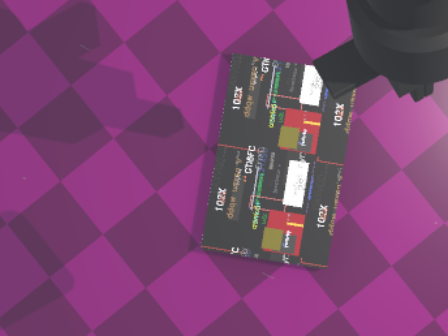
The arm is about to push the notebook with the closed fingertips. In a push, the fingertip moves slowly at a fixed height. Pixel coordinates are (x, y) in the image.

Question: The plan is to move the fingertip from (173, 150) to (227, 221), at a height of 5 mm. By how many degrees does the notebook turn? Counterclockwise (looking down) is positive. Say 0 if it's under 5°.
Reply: 15
